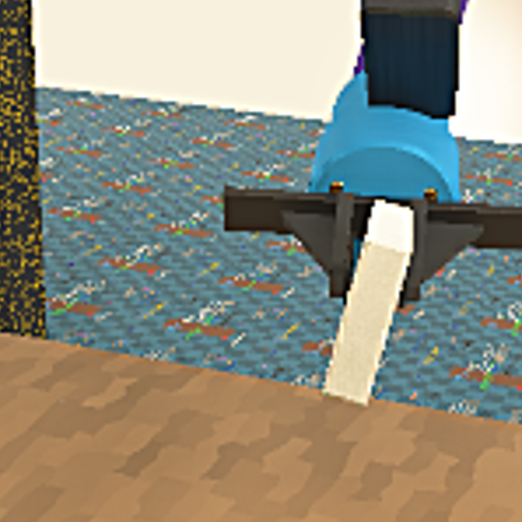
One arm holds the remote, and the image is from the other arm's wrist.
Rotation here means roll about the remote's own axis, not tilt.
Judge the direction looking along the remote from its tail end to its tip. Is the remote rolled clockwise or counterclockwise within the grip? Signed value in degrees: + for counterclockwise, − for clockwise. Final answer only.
11.9
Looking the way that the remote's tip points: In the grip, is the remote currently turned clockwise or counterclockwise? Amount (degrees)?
Counterclockwise, 11.9°
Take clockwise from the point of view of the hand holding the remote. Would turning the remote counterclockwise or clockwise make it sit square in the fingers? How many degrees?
Clockwise, 11.9°
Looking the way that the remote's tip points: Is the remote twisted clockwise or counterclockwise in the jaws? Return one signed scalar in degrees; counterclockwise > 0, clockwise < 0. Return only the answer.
11.9
